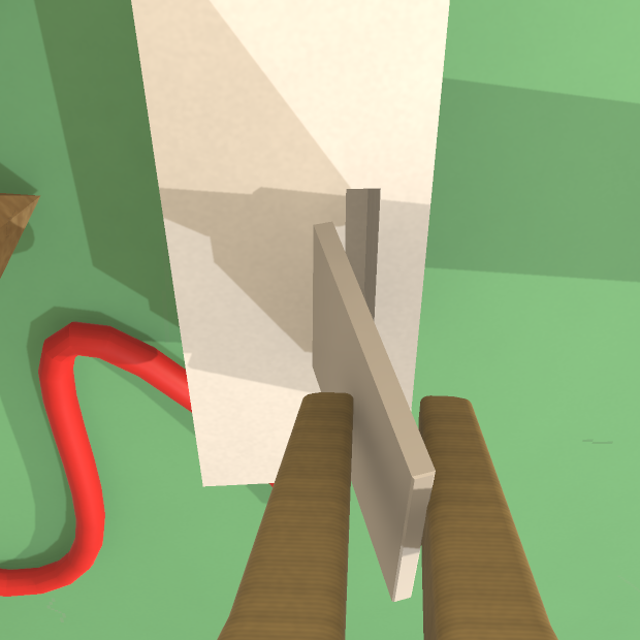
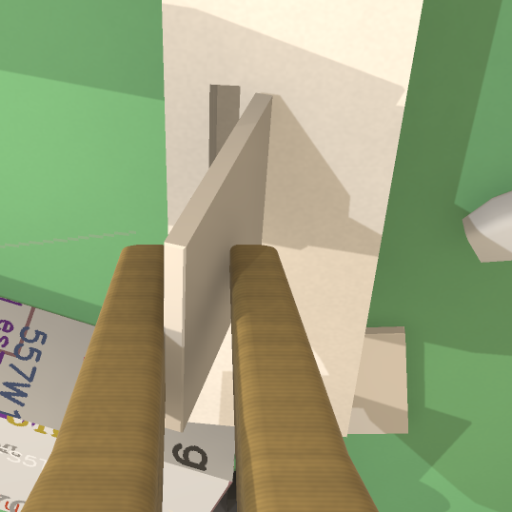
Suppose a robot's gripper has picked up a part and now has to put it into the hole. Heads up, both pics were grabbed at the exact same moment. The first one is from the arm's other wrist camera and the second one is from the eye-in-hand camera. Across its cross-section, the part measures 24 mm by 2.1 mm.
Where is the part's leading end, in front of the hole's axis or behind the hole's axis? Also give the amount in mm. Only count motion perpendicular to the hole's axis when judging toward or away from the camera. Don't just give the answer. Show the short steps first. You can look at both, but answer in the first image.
The first image: leading end at (321, 298), hole at (360, 278)
The second image: leading end at (258, 177), hole at (223, 168)
Let g be the gap along the axis, d the offset away from the first image's camera, and s the offset to the right in the first image
s ≈ -4.8 mm
In the first image it looks 1.7 mm out along the axis: 0.66 g + 0.75 d + 0.03 s = 1.7
In the second image it looks 0.6 mm out along the axis: 0.61 g - 0.78 d + 0.13 s = 0.6
Solving: g = 2.4 mm, d = 0.3 mm
Answer: 0.3 mm behind
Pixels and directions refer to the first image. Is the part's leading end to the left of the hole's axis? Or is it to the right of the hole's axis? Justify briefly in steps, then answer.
Leading end at (321, 298), hole at (360, 278)
Gap along the axis ≈ 2.4 mm
Pushed straight in, it lands at (320, 285)
Its miss has a component of 40.6 px to the left
Scale that way ≈ 8.53 px/mm
Offset = 40.6 / 8.53 = 4.8 mm
Answer: left
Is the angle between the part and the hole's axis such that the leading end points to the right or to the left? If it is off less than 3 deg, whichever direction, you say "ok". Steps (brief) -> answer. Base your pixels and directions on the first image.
Leading end at (321, 298)
30 mm back along its center line: (405, 525)
If it were straight, that would be at (336, 519)
The difference has a component of 68.2 px to the right
At about 10.82 px/mm, that's 68.2 / 10.82 = 6.3 mm
Its back end leans asin(6.3 / 30) = 12° that way, so its leading end points to the left
Answer: left
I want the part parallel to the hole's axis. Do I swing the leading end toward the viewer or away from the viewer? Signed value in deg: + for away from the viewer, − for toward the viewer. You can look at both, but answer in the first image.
+7
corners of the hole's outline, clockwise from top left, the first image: (346, 189), (380, 188), (372, 355), (343, 356)
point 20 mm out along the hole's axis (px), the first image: (375, 408)
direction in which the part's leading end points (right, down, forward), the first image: [-0.29, -0.71, 0.64]
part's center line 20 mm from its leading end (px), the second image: (211, 271)
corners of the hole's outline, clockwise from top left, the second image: (209, 84), (240, 85), (234, 242), (208, 240)
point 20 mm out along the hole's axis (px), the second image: (209, 277)
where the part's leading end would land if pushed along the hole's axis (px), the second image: (259, 166)
